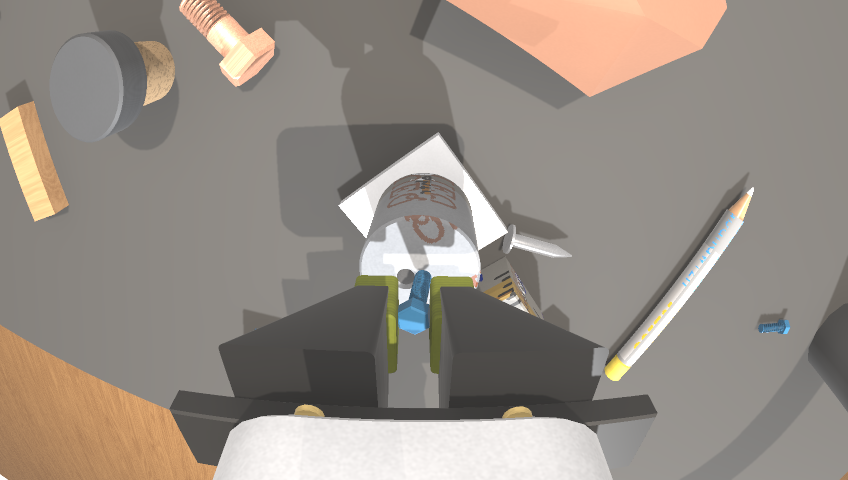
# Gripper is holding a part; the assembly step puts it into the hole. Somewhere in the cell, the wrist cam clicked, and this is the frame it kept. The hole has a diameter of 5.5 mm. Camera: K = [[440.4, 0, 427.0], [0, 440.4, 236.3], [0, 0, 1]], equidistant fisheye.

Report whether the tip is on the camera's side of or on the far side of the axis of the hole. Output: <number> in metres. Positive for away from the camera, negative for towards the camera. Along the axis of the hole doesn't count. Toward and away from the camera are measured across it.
-0.0028
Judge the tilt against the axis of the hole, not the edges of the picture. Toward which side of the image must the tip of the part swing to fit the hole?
Left
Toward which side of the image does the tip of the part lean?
Right
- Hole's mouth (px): (405, 278)
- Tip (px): (423, 276)
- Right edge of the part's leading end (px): (431, 278)
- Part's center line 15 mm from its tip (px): (416, 306)
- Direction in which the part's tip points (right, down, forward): [0.11, -0.44, 0.89]
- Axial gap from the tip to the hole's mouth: 0.0027 m
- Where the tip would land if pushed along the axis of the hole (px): (423, 272)
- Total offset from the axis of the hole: 0.0059 m
